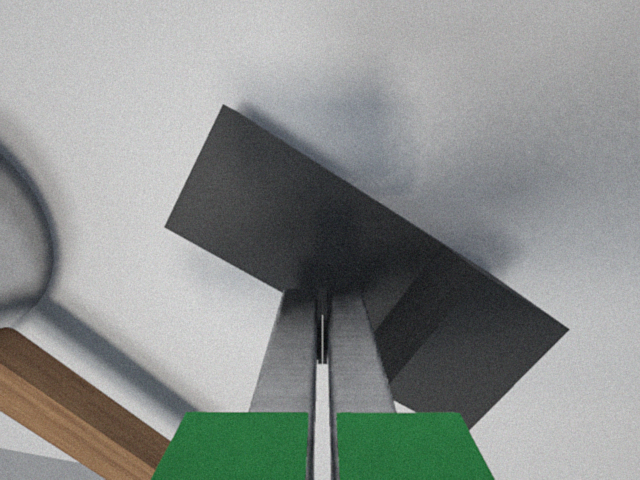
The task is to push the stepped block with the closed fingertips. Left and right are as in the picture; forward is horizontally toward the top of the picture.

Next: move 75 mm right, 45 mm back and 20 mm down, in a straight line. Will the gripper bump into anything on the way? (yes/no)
yes

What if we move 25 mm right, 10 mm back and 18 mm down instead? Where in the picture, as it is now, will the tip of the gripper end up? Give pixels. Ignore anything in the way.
(377, 307)

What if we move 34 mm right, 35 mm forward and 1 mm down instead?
(417, 220)

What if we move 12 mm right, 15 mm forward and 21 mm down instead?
(348, 254)

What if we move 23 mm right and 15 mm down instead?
(373, 290)

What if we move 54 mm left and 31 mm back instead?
(194, 371)

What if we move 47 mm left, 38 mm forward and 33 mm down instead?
(221, 198)

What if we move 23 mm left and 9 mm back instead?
(264, 326)
